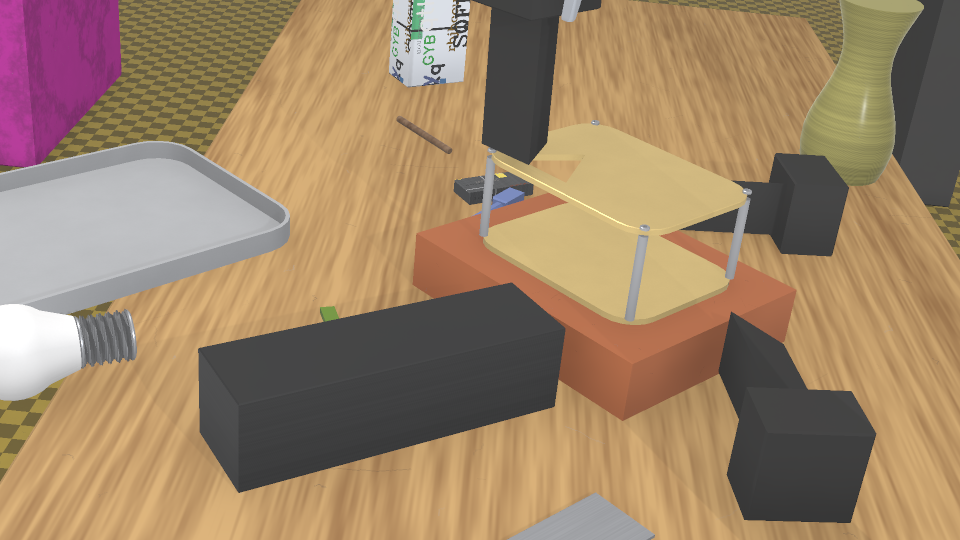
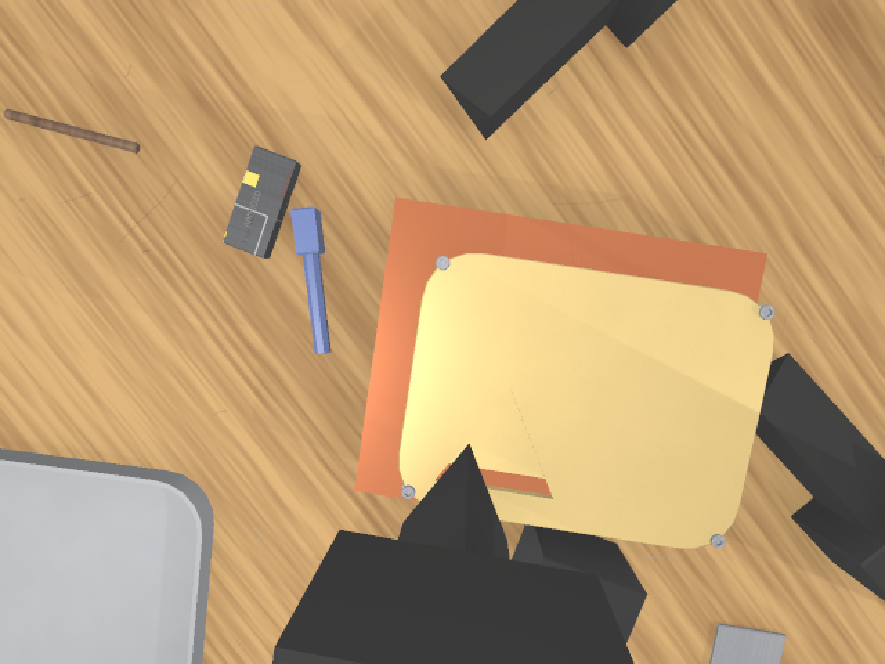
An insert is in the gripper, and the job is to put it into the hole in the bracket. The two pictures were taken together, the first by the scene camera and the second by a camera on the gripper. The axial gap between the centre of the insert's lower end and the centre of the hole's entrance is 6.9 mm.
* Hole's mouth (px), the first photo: (553, 163)
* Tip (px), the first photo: (519, 150)
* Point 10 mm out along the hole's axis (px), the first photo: (556, 146)
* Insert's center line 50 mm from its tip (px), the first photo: (526, 59)
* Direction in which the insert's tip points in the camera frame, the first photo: [-0.07, 0.89, 0.44]
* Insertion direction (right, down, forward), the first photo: [-0.09, 0.88, 0.47]
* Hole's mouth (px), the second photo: (499, 456)
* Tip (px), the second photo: (459, 502)
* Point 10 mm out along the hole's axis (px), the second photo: (501, 466)
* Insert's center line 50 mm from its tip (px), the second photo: (453, 583)
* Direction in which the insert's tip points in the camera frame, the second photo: [0.06, -0.09, 0.99]
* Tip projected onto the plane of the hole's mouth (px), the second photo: (459, 494)
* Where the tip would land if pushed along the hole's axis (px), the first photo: (517, 162)
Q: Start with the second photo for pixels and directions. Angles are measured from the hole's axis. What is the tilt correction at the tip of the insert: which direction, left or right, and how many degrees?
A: Left, 2°
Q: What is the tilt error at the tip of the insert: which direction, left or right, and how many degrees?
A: Right, 2°
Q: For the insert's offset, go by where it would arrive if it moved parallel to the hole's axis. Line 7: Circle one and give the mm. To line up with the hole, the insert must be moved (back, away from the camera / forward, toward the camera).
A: Forward, toward the camera, 12.2 mm
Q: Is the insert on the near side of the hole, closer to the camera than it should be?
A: No
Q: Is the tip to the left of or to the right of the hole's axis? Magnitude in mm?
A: Left, 15.5 mm
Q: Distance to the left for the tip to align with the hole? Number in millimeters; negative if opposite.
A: -15.5
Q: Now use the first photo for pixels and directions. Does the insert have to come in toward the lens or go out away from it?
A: out
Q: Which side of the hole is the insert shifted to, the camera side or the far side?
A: The camera side, 3.5 mm.
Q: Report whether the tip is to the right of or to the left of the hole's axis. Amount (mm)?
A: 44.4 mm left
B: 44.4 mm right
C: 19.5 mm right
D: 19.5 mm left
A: D
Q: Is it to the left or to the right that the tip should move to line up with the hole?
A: Right
